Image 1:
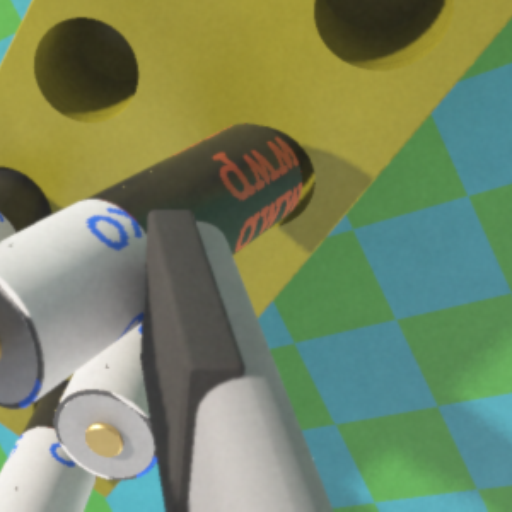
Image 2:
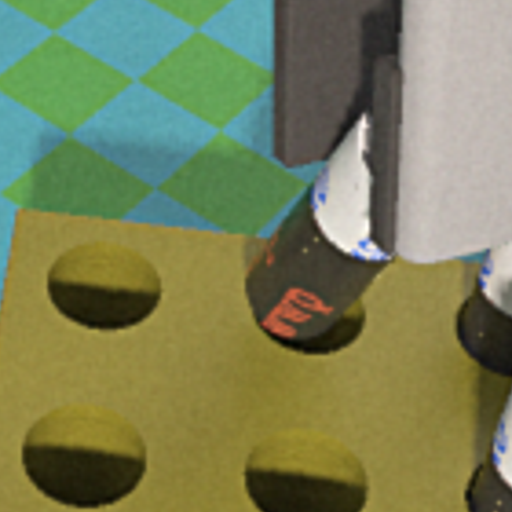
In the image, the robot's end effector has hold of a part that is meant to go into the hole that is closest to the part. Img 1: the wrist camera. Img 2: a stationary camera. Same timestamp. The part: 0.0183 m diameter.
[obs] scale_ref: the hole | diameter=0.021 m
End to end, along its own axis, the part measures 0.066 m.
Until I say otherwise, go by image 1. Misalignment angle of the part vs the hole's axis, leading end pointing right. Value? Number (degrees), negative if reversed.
21.7
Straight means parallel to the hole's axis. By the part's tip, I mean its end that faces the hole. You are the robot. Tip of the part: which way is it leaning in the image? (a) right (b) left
a
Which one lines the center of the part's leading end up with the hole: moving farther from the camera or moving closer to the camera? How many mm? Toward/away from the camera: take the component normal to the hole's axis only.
4.1 mm farther
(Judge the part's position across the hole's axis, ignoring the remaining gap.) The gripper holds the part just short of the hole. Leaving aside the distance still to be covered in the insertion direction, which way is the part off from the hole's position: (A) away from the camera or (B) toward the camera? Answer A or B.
B
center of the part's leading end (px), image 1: [253, 173]
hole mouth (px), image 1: [255, 178]
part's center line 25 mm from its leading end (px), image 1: [174, 221]
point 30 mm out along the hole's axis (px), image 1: [232, 259]
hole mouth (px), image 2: [308, 309]
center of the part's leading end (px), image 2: [294, 289]
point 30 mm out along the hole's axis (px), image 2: [336, 196]
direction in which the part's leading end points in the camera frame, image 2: [-0.21, 0.38, 0.90]
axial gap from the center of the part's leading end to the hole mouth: 7.0 mm
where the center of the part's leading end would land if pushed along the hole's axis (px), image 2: [288, 314]
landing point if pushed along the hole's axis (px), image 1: [257, 157]
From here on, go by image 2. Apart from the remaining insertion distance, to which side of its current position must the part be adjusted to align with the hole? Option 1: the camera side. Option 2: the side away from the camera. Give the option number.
2
